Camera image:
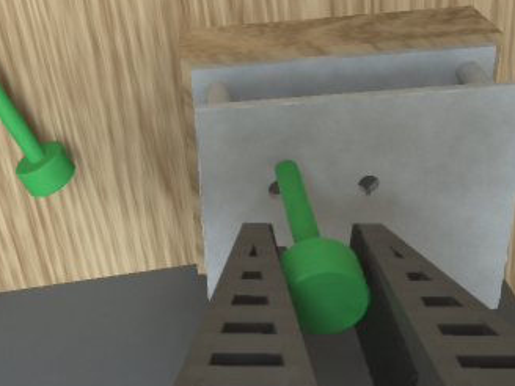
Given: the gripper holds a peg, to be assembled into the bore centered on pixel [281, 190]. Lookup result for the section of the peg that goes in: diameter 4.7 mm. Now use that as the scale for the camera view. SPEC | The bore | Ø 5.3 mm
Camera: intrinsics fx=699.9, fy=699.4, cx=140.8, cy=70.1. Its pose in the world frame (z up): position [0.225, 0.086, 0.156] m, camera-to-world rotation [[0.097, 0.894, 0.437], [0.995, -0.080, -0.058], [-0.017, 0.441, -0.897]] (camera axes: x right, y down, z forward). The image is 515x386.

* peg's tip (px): (286, 168)
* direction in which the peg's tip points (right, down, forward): [0.02, -0.44, 0.90]
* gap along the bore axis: 2 mm
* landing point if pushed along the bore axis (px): (284, 162)
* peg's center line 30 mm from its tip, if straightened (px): (317, 273)

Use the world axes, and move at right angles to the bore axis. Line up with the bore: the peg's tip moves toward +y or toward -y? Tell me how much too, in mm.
-y, 1 mm

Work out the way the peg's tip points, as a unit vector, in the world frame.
[0.00, 0.00, -1.00]

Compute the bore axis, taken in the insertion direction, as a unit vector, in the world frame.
[0.00, 0.00, -1.00]

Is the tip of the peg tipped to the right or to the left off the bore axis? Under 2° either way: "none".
none

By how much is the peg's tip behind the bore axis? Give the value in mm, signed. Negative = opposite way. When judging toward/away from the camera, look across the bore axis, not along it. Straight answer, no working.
-6
